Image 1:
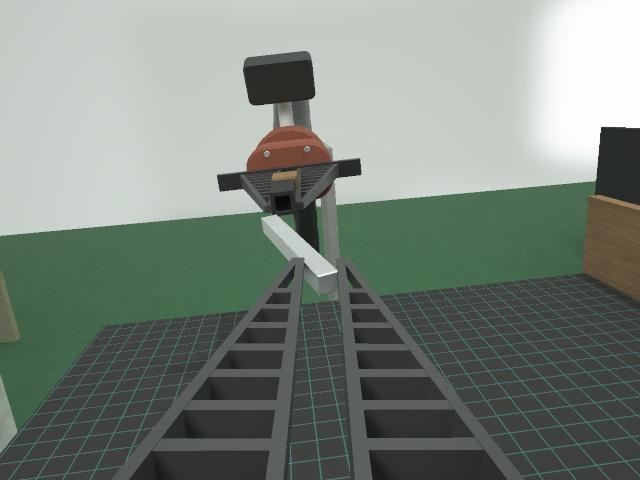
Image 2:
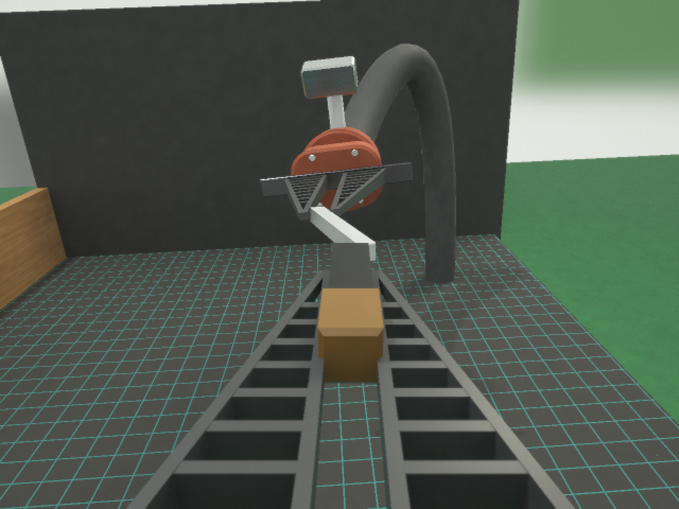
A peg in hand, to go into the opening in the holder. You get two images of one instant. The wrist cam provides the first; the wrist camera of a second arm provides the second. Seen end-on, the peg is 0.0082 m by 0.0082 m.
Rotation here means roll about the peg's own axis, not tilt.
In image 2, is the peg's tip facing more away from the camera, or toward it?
Toward

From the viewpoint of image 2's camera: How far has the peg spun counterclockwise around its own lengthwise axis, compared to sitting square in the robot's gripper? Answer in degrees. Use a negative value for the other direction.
-6.9
